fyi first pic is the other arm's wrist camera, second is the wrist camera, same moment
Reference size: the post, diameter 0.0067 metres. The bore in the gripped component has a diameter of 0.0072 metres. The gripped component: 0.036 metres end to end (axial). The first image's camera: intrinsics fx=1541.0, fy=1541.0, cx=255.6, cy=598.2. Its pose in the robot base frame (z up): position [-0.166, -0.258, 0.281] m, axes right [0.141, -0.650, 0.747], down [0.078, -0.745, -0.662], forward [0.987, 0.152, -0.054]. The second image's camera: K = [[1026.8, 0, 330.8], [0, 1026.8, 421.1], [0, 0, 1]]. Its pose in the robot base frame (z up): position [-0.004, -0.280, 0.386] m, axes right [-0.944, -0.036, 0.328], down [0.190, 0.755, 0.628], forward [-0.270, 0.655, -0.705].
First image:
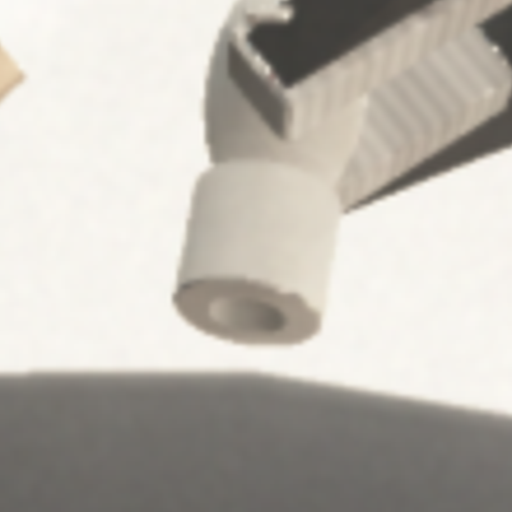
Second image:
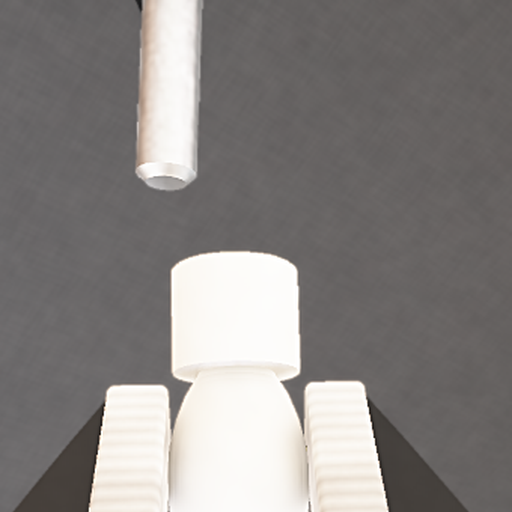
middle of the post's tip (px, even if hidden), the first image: [266, 440]
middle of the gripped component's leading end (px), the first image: [247, 315]
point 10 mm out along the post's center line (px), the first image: [280, 345]
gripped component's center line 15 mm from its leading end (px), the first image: [272, 170]
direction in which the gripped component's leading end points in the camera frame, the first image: [-0.16, 0.96, -0.25]
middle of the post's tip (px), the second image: [165, 183]
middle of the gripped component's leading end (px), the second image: [234, 270]
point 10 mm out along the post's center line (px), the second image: [162, 271]
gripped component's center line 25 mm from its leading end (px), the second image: [239, 491]
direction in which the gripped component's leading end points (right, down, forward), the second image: [-0.04, -0.99, 0.15]
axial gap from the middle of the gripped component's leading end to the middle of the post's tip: 8.7 mm
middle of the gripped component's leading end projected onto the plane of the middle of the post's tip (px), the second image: [236, 196]
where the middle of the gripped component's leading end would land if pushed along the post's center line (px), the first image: [234, 401]
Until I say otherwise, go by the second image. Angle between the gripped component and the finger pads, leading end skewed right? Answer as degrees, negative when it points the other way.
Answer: 0
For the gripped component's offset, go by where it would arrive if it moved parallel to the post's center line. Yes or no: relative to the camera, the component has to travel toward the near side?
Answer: Yes
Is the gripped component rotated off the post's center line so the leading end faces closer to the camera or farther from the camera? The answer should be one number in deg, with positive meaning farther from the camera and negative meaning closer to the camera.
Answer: 1
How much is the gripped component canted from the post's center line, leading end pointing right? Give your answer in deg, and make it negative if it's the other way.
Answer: -3
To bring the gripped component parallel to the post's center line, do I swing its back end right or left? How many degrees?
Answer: left, 3°
